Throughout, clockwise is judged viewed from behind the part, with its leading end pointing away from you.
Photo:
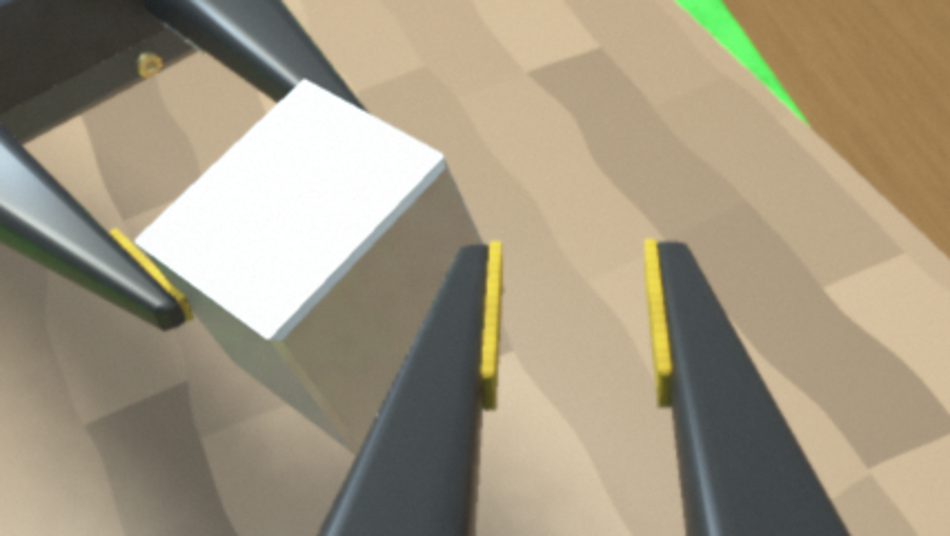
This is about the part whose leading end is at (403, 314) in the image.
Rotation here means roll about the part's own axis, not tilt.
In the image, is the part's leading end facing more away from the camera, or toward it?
Toward
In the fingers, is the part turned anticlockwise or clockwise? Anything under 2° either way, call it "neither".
Clockwise
